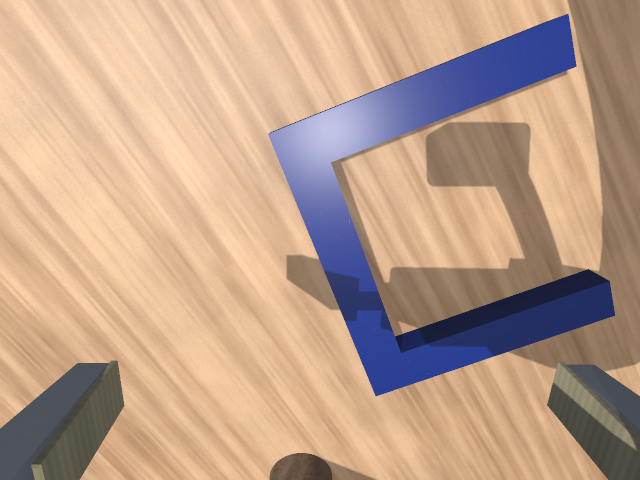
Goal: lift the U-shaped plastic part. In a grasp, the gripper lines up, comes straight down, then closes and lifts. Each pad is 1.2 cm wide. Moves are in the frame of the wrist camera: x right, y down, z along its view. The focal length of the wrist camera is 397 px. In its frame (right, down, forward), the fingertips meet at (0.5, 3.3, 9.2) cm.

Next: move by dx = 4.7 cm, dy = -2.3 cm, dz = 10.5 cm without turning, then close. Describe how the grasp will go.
A finger hits the U-shaped plastic part on the way in.

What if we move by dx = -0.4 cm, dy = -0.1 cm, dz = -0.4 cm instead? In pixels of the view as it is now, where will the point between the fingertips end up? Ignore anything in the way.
(324, 387)

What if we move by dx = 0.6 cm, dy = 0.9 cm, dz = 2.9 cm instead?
(356, 379)

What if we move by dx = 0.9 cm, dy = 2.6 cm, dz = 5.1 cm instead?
(358, 404)

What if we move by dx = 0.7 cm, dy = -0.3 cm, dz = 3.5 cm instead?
(357, 333)

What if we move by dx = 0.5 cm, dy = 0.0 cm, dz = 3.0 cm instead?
(352, 348)

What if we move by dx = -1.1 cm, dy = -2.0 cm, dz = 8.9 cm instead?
(308, 268)

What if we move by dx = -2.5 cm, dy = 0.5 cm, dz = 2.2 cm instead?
(250, 375)
